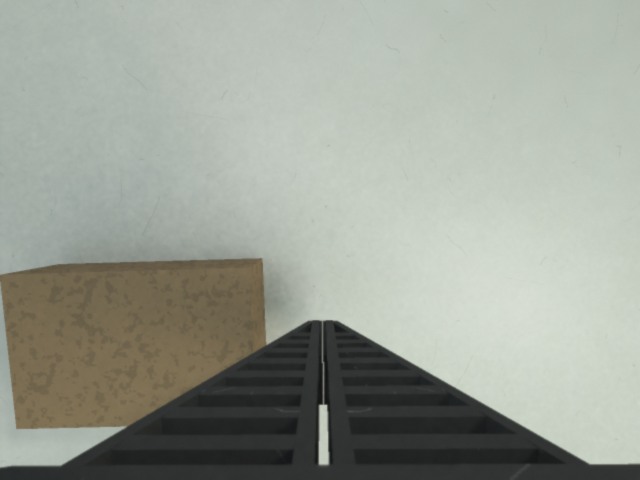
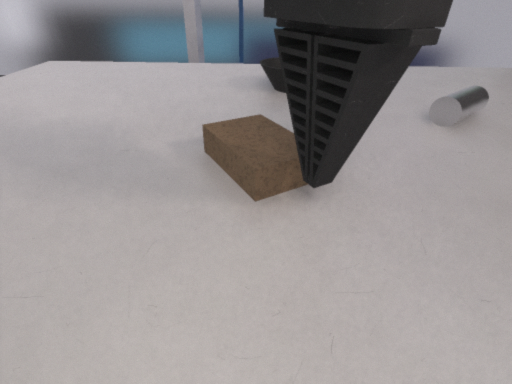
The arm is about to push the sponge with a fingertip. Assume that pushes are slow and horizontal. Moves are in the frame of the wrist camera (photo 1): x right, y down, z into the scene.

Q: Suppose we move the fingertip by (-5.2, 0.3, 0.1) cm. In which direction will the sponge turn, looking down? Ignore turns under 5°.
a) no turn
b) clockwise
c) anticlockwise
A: a
